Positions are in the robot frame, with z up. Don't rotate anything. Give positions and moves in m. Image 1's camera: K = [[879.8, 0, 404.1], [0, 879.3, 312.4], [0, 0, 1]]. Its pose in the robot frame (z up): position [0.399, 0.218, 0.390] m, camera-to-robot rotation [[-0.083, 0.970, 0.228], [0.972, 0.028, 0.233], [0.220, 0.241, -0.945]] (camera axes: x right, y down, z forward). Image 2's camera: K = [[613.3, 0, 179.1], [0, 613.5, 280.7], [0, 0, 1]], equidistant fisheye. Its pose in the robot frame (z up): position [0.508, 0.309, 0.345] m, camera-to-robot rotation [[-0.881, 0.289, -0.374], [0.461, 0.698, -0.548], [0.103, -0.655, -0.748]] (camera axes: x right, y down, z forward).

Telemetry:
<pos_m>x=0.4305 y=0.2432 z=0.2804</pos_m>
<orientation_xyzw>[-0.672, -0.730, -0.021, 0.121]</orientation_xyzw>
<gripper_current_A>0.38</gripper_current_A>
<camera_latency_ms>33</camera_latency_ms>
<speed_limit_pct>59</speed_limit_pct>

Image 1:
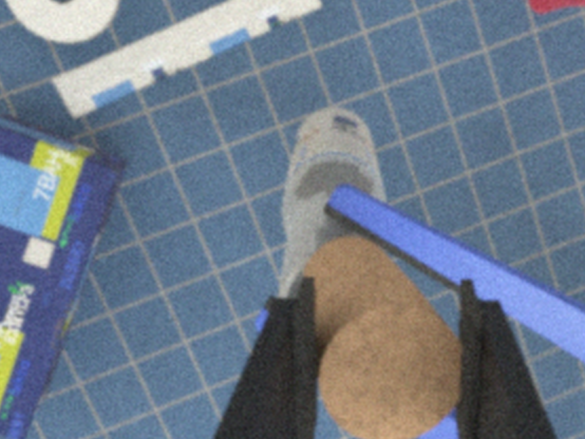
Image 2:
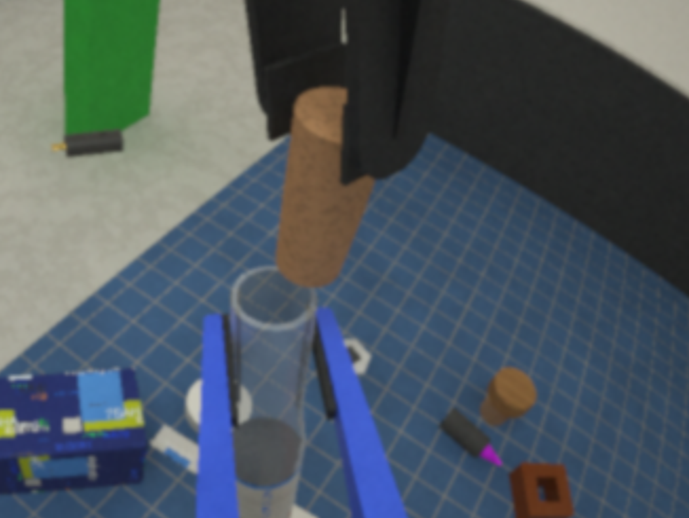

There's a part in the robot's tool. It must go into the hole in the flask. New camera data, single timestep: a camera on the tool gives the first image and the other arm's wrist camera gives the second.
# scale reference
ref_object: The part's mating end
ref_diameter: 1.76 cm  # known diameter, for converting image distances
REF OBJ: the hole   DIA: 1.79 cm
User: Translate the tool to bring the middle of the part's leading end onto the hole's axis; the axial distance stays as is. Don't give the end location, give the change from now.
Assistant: x=0.0079 y=-0.0016 z=-0.0013
